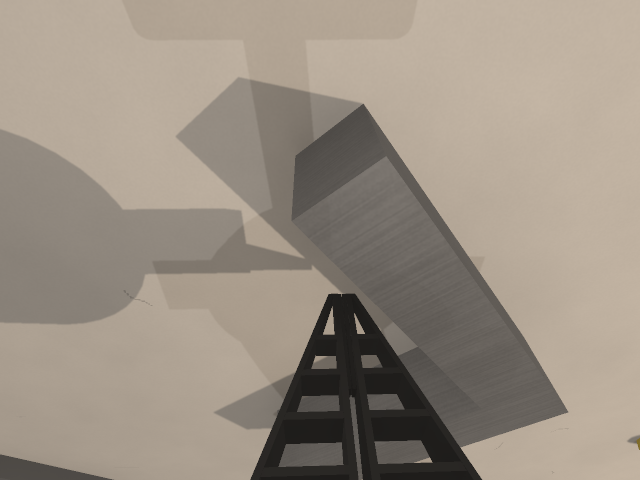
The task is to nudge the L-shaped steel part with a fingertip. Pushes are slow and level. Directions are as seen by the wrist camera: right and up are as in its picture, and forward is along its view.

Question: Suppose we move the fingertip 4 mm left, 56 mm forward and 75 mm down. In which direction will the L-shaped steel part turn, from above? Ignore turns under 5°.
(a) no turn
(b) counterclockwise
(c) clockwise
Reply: b

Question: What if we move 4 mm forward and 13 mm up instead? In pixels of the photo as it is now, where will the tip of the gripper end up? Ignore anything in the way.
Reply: (340, 258)

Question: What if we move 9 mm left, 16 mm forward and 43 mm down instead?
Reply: (313, 408)

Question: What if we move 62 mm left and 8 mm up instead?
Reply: (151, 273)
